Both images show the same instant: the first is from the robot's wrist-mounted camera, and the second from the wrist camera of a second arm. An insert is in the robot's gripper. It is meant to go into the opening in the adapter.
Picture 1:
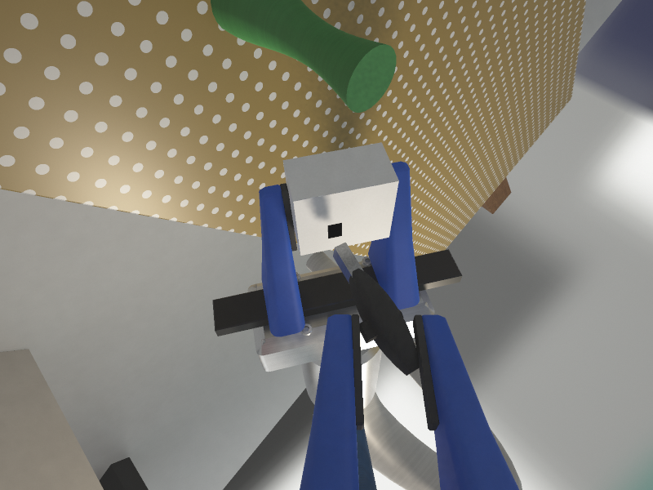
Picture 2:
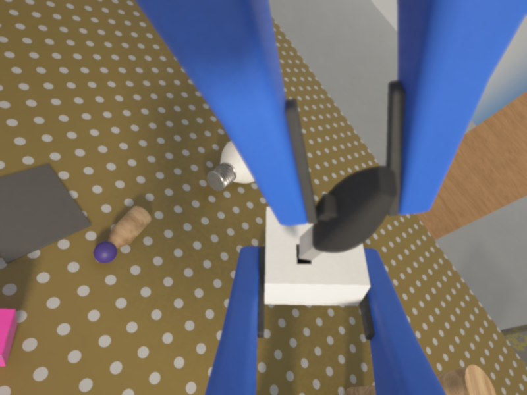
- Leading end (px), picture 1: (339, 249)
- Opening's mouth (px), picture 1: (334, 230)
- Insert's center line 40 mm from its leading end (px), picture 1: (412, 369)
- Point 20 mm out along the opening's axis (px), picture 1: (352, 286)
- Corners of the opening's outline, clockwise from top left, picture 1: (328, 225), (341, 223), (341, 235), (328, 238)
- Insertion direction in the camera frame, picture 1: [-0.23, -0.80, 0.55]
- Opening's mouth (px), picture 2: (303, 253)
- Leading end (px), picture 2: (305, 248)
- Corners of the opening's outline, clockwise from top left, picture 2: (296, 244), (309, 244), (311, 264), (297, 263)
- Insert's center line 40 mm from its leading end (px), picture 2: (385, 182)
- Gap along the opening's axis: 5.8 mm
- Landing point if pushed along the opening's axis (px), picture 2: (303, 258)
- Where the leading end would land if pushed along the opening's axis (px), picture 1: (334, 233)

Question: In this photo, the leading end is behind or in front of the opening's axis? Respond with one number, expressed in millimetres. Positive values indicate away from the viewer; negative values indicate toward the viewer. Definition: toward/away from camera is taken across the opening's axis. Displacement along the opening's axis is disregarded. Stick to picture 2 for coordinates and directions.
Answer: -1.5

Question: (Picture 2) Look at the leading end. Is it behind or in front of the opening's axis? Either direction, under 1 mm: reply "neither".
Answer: In front

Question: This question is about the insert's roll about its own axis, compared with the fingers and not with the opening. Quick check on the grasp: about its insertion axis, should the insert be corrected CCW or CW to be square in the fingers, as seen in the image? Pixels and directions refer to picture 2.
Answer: CCW

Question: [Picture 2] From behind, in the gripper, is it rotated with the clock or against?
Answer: with

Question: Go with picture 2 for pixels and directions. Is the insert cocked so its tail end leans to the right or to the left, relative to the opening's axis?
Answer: Right

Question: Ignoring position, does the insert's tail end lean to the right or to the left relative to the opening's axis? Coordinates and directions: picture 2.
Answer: Right

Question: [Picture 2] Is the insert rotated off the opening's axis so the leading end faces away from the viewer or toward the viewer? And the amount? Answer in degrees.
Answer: Away, 6 degrees

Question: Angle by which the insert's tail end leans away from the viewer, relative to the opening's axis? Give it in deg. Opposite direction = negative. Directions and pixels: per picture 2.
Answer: -6
